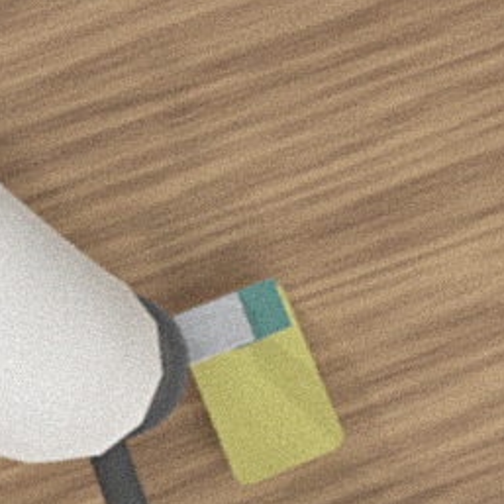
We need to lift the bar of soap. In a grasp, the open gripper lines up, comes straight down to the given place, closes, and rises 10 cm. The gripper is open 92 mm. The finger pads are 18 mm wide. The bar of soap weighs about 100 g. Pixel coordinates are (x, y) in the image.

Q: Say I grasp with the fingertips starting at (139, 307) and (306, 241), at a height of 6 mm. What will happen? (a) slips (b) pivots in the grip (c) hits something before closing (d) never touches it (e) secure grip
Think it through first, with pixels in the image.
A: Way in: clear.
Between the pads: nothing. They close 6 mm to the side of it.
Answer: d
